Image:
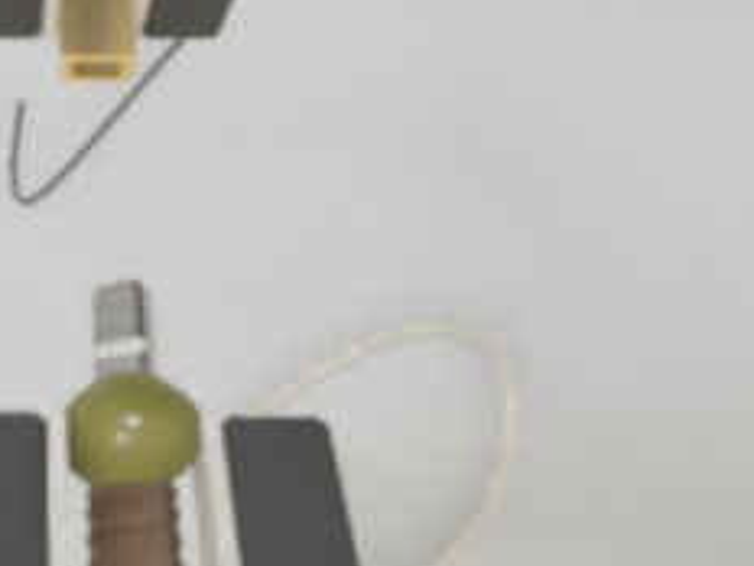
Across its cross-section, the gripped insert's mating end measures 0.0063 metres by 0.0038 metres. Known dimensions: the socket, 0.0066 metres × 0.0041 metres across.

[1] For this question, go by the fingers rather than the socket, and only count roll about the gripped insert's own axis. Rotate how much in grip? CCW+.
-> -28.2°
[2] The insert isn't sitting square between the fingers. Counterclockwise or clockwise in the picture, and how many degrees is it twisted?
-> Counterclockwise, 28.2°
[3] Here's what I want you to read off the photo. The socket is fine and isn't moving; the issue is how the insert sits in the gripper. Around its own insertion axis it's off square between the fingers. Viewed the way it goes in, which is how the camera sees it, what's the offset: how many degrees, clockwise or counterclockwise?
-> 28.2 degrees counterclockwise
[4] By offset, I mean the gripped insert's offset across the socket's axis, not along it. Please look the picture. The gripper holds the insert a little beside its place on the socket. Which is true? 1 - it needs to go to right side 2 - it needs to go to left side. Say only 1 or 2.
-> 2
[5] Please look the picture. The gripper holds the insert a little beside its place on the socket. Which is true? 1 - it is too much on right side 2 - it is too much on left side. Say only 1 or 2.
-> 1
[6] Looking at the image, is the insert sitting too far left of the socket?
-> No
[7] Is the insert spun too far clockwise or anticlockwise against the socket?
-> anticlockwise
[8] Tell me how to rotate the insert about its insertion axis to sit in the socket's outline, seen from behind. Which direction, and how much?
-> Clockwise, 28.2 degrees
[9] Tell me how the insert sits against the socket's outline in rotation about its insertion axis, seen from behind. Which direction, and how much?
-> Counterclockwise, 28.2 degrees
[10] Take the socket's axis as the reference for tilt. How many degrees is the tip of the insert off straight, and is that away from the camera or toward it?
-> 5.1°, away from the camera
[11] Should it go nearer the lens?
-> No
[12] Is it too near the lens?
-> Yes
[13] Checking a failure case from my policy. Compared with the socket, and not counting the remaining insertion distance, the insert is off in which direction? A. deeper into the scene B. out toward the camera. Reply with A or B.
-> B
